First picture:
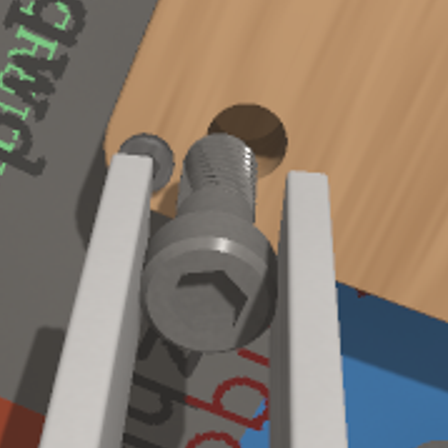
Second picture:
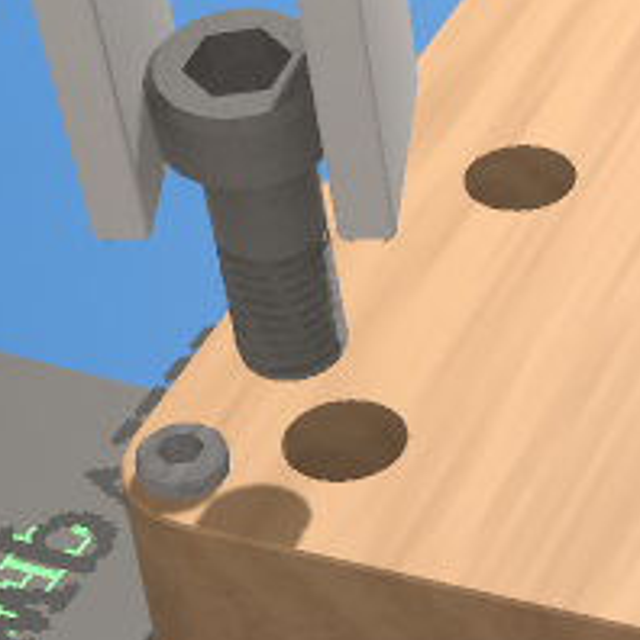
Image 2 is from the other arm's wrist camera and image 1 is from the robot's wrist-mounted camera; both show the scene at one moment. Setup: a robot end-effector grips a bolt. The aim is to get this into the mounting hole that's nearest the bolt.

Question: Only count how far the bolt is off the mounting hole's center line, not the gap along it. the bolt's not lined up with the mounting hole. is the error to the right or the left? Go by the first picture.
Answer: to the left

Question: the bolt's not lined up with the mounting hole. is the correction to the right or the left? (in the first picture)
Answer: to the right

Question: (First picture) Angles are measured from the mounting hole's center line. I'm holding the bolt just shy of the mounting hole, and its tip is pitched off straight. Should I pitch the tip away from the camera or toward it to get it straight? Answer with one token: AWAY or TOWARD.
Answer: AWAY

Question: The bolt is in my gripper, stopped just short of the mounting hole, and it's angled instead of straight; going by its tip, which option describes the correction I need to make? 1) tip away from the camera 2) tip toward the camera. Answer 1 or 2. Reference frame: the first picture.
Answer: 1

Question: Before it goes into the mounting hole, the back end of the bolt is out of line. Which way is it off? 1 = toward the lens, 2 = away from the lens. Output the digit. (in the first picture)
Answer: 2
